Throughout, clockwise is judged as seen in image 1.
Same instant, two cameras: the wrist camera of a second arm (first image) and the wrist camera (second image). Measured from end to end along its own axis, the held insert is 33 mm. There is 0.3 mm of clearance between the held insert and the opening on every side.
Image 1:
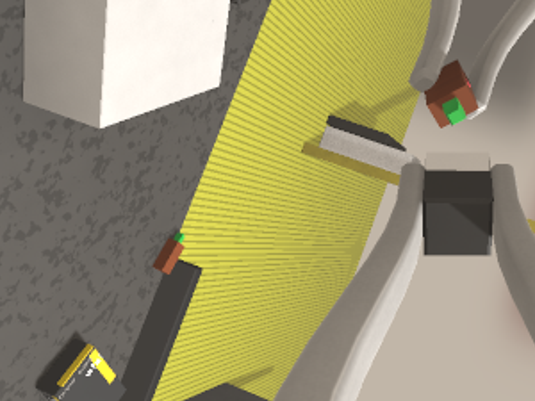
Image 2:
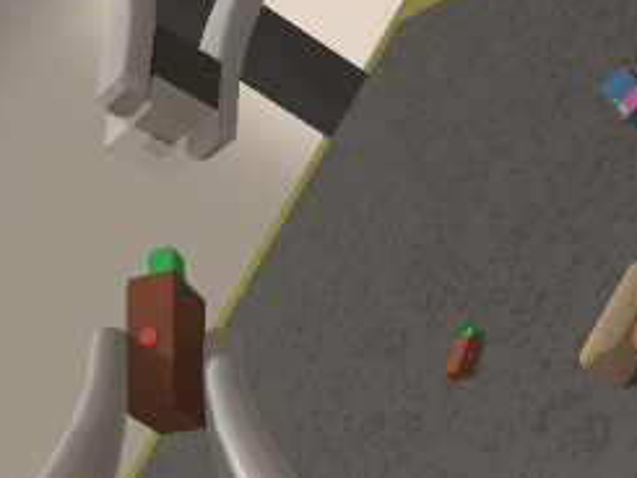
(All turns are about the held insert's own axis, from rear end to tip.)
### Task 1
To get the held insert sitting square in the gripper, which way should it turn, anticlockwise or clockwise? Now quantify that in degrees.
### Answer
Anticlockwise, 26°
